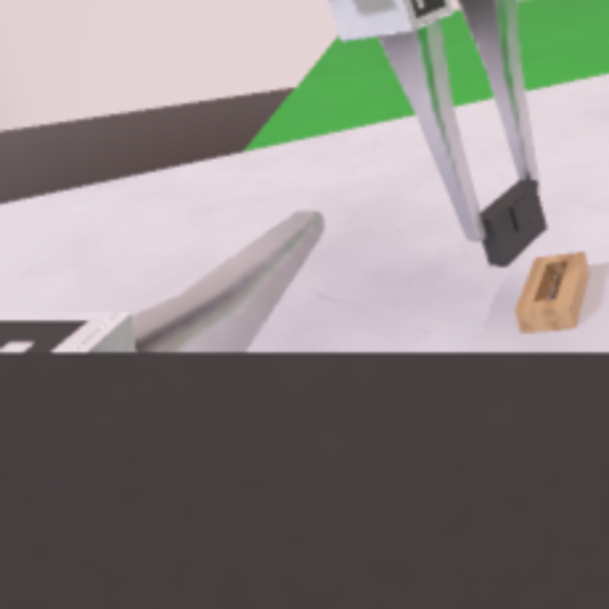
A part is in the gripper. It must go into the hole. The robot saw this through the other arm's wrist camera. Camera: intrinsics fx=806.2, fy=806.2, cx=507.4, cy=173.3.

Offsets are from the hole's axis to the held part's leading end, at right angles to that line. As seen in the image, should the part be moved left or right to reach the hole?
Right
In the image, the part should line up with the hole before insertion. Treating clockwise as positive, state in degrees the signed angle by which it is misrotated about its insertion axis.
+23°
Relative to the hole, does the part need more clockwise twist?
No.
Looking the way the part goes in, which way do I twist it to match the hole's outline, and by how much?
Counterclockwise, 23°
